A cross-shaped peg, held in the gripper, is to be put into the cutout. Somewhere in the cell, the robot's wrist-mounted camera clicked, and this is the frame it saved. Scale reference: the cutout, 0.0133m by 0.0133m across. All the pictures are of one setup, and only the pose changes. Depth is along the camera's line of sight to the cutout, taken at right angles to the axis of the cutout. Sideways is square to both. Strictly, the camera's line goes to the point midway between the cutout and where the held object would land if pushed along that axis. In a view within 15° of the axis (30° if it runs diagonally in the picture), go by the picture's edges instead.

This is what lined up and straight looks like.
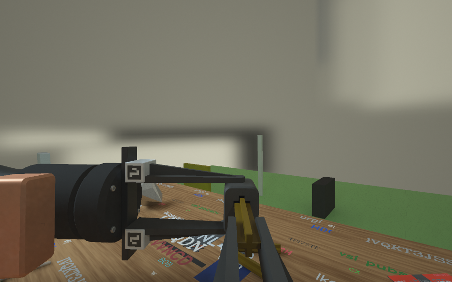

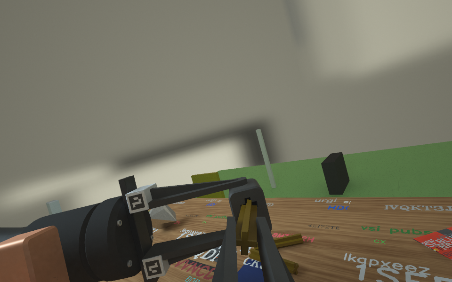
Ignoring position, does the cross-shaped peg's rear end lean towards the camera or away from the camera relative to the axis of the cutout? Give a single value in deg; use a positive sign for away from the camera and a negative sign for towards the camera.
-4
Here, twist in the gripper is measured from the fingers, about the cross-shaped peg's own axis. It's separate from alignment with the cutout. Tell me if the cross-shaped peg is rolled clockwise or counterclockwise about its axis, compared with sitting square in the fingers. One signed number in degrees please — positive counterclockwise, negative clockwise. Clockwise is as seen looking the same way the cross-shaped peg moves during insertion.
0
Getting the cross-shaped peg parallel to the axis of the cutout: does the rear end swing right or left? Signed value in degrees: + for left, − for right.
-7
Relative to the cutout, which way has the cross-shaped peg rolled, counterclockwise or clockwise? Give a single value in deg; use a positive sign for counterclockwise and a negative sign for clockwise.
-15
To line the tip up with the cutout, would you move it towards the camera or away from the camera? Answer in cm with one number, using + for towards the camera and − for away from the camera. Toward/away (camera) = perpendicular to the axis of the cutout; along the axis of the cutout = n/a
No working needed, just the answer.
+0.05
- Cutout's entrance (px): (249, 206)
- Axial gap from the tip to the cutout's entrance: 0.09 cm

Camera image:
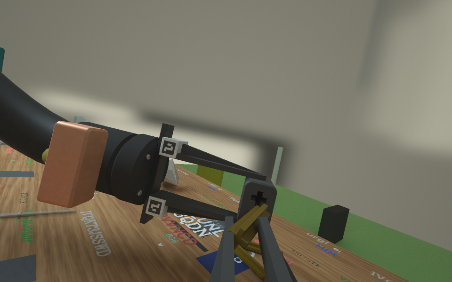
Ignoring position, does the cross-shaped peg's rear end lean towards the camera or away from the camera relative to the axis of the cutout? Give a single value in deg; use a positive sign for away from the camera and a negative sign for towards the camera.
-7
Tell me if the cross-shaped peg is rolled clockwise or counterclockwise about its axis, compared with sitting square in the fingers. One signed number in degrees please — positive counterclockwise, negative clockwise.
-29
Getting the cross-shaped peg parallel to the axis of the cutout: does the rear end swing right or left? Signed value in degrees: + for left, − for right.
-14
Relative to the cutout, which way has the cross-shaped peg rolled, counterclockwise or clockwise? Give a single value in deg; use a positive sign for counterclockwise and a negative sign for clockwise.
-15
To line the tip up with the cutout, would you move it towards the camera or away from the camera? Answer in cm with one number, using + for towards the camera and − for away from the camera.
+0.53
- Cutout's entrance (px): (258, 199)
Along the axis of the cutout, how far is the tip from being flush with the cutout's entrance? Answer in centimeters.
Can't tell exactly from nearly end-on: roughly 0.50 to 2.50 cm. A look from the side would settle it.

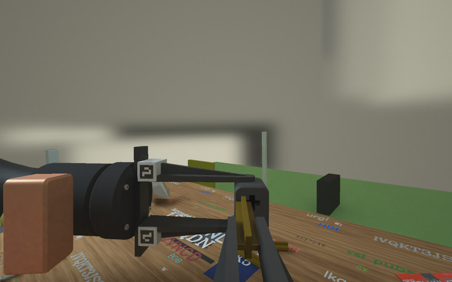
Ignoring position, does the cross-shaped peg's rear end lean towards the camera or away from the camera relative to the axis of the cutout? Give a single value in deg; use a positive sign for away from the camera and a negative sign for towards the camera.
+1
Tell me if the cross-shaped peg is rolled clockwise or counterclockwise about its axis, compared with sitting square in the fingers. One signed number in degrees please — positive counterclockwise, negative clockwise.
0
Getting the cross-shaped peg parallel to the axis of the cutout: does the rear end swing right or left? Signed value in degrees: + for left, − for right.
0
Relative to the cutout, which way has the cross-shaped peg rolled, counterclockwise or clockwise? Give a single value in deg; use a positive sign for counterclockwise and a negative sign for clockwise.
0
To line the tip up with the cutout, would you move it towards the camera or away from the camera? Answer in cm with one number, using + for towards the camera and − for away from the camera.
-0.31
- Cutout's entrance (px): (252, 203)
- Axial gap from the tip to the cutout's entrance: 0.57 cm

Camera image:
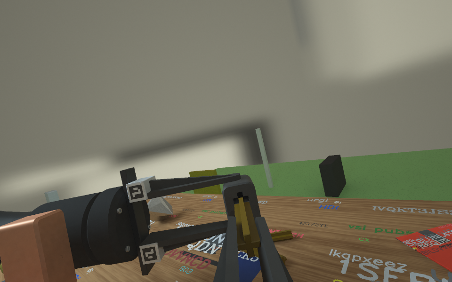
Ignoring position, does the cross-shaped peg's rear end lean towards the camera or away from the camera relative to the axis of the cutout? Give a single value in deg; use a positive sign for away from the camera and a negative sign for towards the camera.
0
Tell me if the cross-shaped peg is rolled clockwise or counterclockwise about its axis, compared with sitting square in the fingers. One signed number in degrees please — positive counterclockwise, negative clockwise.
+12
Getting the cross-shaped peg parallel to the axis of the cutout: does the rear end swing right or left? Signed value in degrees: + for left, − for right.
0
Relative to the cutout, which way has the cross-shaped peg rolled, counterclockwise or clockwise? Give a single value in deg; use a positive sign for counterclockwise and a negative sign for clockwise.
0
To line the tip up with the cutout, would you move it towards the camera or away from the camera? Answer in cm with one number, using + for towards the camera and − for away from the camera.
+0.02
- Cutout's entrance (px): (241, 199)
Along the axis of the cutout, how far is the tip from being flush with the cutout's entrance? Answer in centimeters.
Can't tell exactly at this size: roughly 0.30 to 2.20 cm. A closer look would settle it.

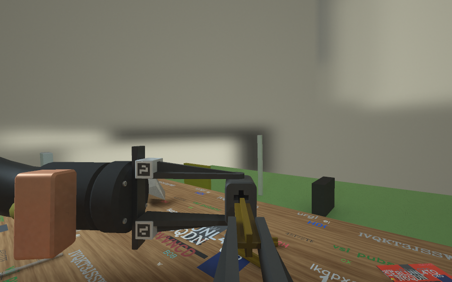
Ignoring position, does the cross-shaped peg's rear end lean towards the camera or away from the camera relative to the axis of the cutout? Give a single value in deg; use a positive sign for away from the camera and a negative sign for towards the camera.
0
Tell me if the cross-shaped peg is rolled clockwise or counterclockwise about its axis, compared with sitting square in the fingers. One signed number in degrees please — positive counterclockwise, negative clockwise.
0
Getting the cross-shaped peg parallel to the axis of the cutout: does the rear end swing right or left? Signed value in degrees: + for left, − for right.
0
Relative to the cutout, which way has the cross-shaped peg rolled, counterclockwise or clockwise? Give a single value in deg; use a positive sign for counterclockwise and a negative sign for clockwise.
0
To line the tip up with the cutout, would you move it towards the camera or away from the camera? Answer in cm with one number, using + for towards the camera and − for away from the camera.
-0.02
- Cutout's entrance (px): (241, 197)
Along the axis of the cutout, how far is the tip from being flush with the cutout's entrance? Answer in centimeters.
Can't tell exactly at this size: roughly 1.00 to 3.00 cm. A closer look would settle it.

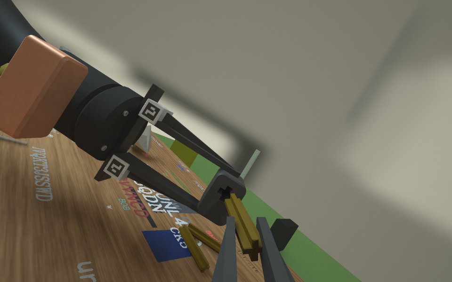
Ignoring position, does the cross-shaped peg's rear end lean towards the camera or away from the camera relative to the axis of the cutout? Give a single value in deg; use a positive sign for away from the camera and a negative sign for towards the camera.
+6
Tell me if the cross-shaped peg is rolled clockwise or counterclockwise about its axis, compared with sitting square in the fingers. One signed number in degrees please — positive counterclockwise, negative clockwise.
-1
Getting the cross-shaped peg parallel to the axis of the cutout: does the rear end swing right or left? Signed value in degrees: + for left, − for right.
+10
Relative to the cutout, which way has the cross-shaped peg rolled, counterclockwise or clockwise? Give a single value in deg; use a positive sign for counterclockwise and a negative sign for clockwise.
+32
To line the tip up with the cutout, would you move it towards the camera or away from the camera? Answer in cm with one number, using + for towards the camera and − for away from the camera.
+0.32
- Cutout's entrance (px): (225, 194)
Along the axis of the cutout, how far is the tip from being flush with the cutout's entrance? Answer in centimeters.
Can't tell exactly at this size: roughly 0.00 to 1.50 cm. A closer look would settle it.

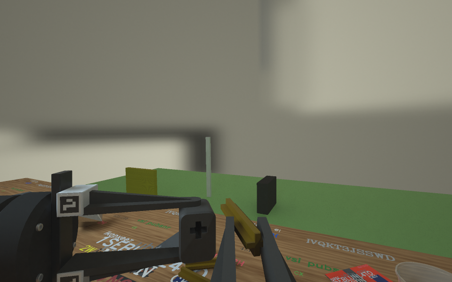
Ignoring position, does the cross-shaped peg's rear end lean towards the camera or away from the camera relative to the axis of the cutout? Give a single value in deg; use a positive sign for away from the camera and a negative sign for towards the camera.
0
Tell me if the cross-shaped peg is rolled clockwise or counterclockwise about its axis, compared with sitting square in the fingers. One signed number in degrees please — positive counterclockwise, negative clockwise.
0
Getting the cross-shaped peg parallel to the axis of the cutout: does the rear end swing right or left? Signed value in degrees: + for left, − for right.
0
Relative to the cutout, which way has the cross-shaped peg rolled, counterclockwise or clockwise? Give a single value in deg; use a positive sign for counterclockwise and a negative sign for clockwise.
0
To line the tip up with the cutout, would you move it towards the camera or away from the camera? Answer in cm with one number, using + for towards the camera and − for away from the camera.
-0.76
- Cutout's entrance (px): (198, 230)
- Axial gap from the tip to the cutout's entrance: 0.24 cm
